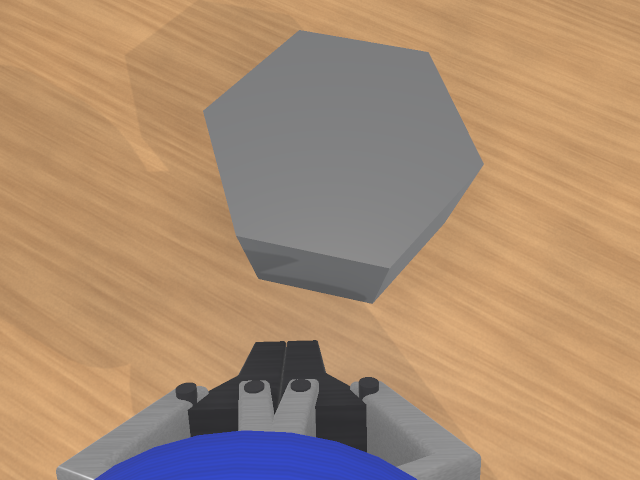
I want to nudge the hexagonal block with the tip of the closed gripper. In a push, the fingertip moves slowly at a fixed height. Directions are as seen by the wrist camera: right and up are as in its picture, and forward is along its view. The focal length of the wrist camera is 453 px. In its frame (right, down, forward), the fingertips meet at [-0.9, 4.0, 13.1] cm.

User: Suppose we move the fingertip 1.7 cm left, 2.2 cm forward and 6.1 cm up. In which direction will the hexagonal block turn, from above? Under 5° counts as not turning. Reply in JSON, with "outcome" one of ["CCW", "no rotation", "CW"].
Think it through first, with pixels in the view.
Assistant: The push goes from [288, 379] to [241, 179].
In the view, it goes mostly up.
The center of mass is at [337, 173]. Projected to the push's height, it's at [337, 179].
The push's line passes left of the center of mass.
Pushing up, left of the center of mass, turns it clockwise.
Answer: {"outcome": "CW"}
